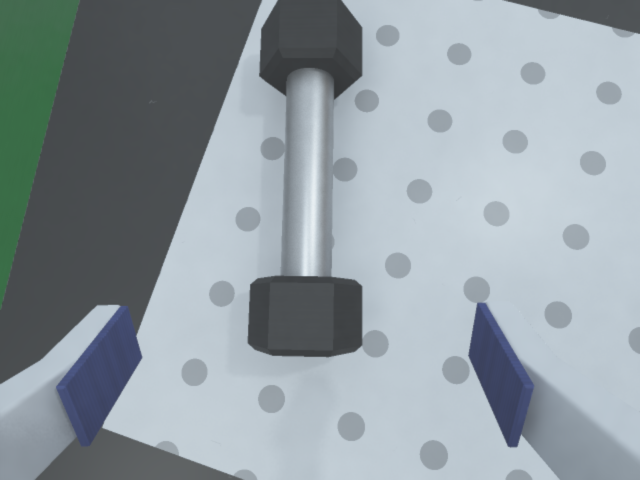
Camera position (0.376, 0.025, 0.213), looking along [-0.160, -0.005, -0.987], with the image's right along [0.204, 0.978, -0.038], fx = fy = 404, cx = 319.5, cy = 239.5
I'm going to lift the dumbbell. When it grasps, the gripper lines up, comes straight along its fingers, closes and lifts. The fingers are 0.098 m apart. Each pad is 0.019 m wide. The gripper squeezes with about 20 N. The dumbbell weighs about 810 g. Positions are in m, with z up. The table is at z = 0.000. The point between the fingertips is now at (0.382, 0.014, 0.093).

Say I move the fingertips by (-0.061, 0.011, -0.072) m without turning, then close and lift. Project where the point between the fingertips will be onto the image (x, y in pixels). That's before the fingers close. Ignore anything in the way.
(311, 191)

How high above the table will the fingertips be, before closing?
0.021 m

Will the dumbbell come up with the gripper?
Yes

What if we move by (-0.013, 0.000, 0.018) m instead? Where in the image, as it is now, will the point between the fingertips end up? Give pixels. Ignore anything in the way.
(285, 285)

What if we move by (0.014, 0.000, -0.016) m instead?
(314, 371)
